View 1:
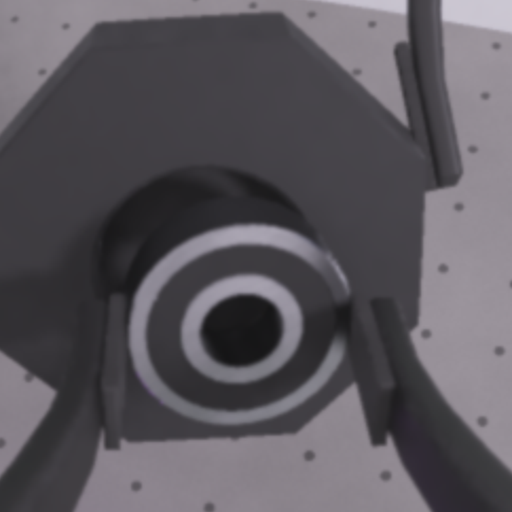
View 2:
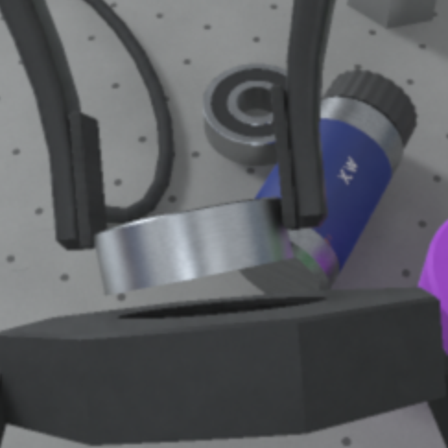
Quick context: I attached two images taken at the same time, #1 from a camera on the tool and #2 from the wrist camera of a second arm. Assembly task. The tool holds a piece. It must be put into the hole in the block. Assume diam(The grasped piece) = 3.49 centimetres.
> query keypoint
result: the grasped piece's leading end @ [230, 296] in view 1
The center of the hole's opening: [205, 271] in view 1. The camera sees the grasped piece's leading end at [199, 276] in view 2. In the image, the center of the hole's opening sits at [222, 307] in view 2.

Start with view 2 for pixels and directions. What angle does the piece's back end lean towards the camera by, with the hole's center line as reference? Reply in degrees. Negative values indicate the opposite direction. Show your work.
If it were straight, the piece would be seen about 89° from end-on
It's seen about 90° from end-on
Its back end leans 90 - 89 = 1° away from the camera, so its leading end points towards the camera
Answer: -1

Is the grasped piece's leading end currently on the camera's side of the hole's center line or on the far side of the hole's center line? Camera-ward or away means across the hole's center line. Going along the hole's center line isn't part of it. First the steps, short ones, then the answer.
View 2: leading end at [199, 276], hole at [222, 307]
View 1: leading end at [230, 296], hole at [205, 271]
Let g be the gap along the axis, d the offset away from view 2's camera, and s the offset to the right in view 2
s ≈ -3.6 mm
In view 2 it looks 6.0 mm out along the axis: 1.0 g + 0.06 d = 6.0
In view 1 it looks 4.2 mm out along the axis: 0.47 g + 0.87 d + 0.13 s = 4.2
Solving: g = 5.9 mm, d = 2.2 mm
Answer: far side

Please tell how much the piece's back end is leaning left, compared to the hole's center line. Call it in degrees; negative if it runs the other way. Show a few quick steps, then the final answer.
Leading end at [199, 276]
10 mm back along its center line: [188, 222]
If it were straight, that would be at [194, 221]
The difference has a component of 6.1 px left
At about 5.52 px/mm, that's 6.1 / 5.52 = 1.1 mm
Its back end leans asin(1.1 / 10) = 6° that way, so its leading end points right
Answer: 6
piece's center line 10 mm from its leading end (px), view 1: [241, 327]
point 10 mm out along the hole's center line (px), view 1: [206, 301]
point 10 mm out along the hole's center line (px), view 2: [217, 251]
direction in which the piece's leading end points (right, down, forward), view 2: [0.20, 0.98, 0.02]
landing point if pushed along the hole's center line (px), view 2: [202, 308]
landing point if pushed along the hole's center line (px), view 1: [229, 279]
